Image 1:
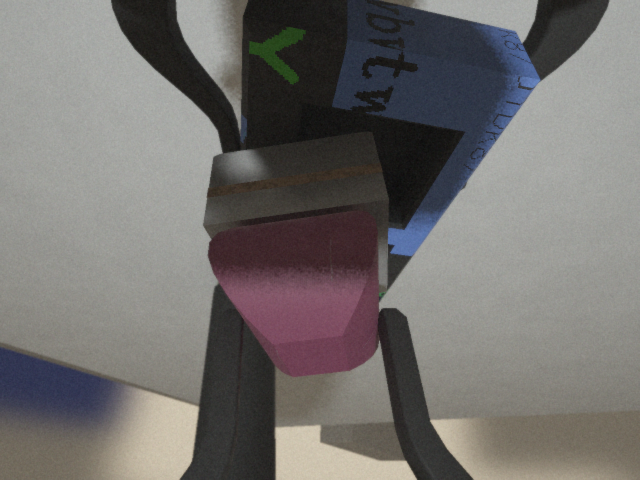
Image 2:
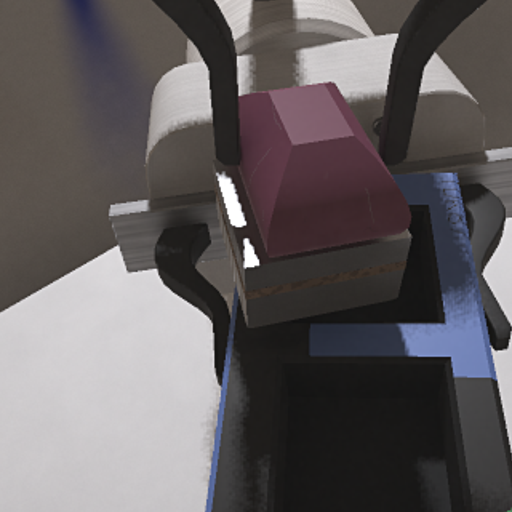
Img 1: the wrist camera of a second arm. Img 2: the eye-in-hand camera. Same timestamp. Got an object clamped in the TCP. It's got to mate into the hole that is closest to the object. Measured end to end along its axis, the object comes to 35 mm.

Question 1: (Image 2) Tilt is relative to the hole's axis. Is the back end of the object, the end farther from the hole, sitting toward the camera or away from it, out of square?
Away from it
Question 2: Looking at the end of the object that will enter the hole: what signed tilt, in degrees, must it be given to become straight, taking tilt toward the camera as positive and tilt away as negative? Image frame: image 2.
-3.0°
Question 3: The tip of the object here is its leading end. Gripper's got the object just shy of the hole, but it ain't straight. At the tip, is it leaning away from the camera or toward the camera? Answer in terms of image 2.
Toward
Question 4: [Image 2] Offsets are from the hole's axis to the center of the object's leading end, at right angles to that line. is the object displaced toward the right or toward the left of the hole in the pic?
toward the left
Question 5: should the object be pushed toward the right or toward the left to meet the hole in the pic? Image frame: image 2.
toward the right
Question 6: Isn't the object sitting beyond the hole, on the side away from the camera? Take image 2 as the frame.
No
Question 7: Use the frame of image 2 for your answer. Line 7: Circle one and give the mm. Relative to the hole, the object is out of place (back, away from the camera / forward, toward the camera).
Forward, toward the camera, 3 mm
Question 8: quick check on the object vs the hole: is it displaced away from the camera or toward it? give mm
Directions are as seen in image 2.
toward the camera, 3 mm
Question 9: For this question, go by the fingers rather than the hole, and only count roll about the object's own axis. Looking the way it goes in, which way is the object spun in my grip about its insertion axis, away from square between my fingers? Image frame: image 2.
Counterclockwise
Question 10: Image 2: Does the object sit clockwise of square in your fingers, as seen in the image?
No
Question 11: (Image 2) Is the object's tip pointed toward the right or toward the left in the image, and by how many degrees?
Toward the left, 6.0°
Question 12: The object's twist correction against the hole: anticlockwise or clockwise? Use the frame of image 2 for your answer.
The twist correction is clockwise.
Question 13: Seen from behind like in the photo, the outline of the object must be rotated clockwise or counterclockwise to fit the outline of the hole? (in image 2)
clockwise
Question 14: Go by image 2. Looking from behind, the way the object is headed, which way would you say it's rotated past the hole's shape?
Counterclockwise.
